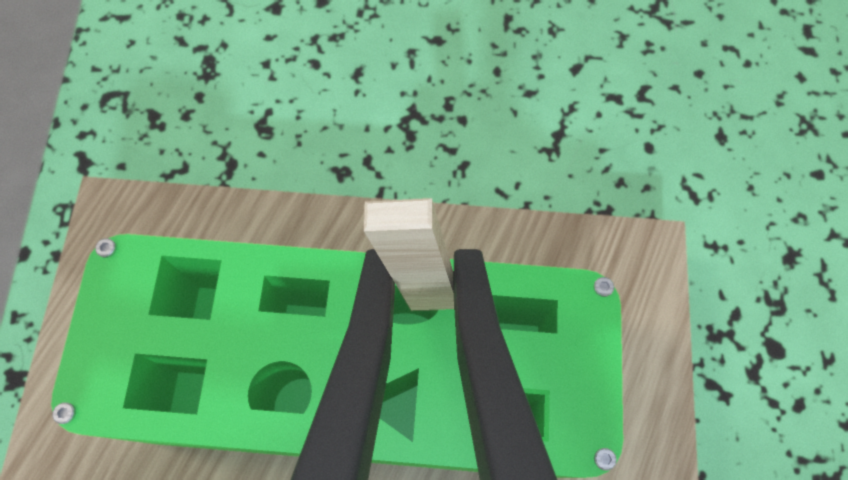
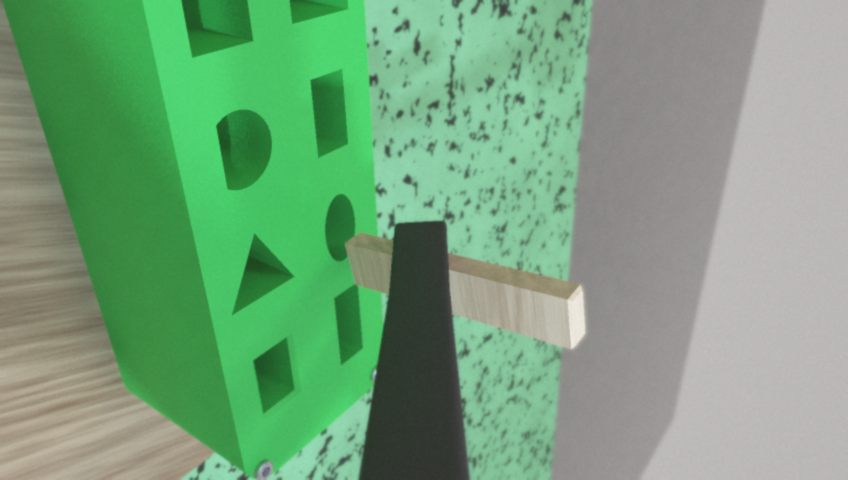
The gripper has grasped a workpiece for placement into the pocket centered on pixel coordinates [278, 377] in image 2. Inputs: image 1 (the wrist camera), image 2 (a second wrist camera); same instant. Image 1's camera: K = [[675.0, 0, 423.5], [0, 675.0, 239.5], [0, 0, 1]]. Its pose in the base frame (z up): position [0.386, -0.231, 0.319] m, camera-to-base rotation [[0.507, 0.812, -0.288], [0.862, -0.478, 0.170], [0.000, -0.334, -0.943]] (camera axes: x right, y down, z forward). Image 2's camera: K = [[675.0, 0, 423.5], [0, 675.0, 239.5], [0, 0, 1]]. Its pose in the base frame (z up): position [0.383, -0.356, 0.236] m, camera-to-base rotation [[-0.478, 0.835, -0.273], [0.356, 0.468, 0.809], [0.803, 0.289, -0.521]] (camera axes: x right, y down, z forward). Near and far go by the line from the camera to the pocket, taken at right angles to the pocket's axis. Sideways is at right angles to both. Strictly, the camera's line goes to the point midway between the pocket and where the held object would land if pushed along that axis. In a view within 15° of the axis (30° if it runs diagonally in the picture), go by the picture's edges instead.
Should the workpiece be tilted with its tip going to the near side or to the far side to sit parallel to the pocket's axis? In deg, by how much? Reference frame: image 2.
Near side, 6 deg

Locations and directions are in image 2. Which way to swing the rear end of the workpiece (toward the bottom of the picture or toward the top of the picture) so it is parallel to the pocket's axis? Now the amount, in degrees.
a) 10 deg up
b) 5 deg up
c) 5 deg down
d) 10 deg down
c

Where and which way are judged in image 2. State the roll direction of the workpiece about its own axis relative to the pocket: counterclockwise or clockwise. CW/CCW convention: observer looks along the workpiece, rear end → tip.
Counterclockwise

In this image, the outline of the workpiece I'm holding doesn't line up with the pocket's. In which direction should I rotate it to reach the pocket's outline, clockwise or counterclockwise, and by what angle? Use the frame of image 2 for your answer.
Clockwise, 5°.

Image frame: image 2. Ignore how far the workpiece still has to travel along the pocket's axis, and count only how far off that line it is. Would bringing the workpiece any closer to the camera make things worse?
No

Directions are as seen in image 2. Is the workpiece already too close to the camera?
No
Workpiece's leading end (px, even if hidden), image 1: (435, 299)
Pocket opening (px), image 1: (511, 412)
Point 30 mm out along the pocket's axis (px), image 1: (526, 401)
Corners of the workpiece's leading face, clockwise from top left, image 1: (414, 292), (455, 290), (455, 306), (414, 308)
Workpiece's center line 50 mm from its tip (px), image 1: (411, 245)
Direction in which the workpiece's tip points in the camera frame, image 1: [0.13, 0.34, 0.93]
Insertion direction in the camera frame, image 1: [0.00, 0.33, 0.94]
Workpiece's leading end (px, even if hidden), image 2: (355, 258)
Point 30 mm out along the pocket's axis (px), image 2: (358, 423)
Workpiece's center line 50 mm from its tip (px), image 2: (502, 297)
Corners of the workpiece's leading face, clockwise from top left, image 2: (345, 243), (356, 235), (365, 271), (354, 280)
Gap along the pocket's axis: 4 mm
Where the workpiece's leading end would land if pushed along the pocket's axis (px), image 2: (346, 254)
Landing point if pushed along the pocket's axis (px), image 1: (434, 302)

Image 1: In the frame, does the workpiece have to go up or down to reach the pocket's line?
It has to go down in the frame.
